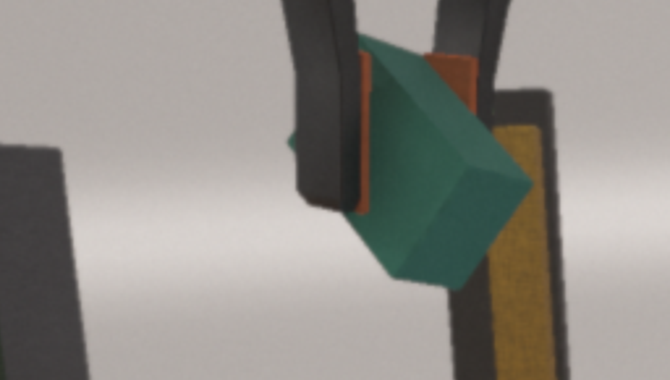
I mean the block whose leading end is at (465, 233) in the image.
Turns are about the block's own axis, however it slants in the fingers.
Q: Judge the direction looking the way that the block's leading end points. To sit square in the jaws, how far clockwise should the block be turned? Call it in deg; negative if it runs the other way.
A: +15
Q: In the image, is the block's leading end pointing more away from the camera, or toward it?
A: toward
